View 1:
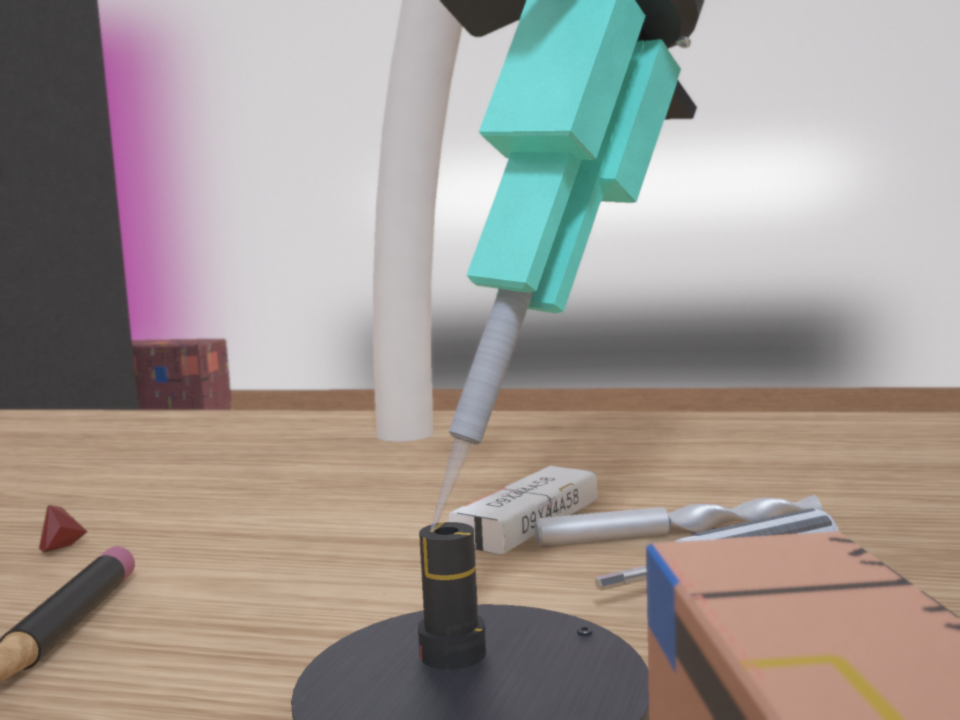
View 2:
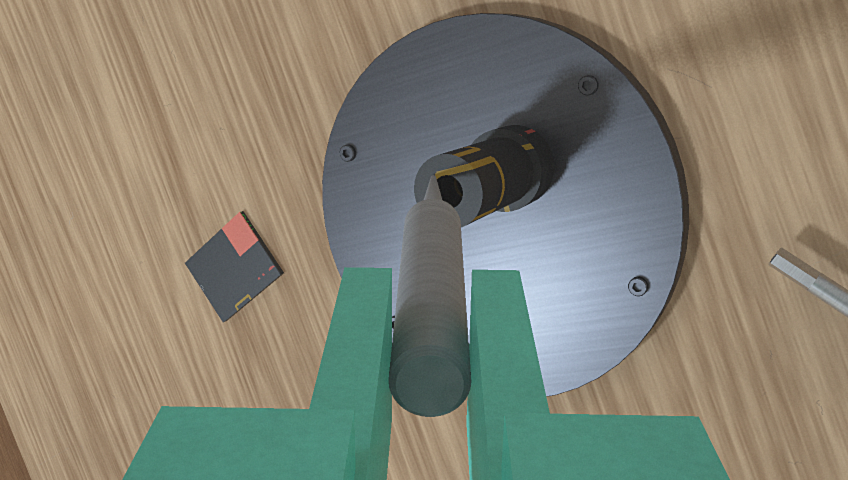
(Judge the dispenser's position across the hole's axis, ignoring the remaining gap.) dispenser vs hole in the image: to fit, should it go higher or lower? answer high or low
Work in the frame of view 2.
low
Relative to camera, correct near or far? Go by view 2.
Near
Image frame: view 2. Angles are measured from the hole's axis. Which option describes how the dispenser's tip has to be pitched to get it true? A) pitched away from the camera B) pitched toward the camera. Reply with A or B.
B
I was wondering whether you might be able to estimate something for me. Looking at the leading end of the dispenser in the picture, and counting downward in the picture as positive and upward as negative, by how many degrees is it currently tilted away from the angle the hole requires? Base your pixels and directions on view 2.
-16.7°
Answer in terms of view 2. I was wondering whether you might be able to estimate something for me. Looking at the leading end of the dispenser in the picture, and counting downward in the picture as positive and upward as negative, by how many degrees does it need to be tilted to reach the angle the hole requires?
+16.7°
